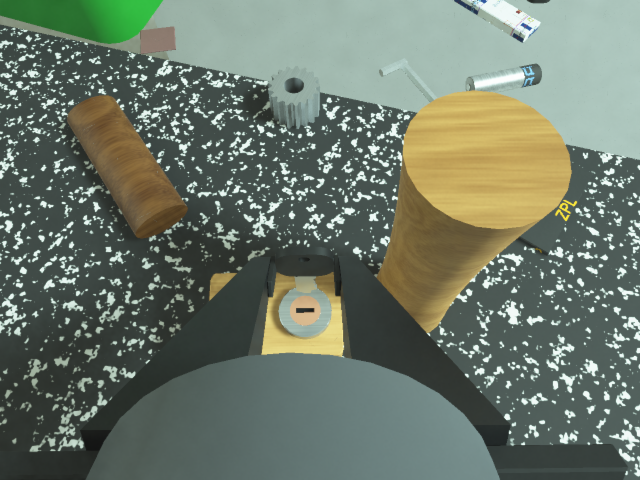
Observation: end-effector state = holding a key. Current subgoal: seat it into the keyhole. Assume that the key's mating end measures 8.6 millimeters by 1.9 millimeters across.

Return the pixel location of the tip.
(307, 290)
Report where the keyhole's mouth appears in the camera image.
(305, 310)
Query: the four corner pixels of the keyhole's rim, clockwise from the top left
(295, 308), (314, 307), (314, 312), (295, 312)
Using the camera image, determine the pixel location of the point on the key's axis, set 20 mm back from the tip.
(305, 273)
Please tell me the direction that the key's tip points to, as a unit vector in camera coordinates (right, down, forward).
[0.01, 0.43, 0.90]
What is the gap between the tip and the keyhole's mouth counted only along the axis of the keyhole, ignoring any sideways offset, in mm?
31.6
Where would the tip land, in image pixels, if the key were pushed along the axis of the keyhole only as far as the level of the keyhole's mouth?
(308, 312)
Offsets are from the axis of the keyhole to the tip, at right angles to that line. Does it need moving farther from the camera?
Yes.
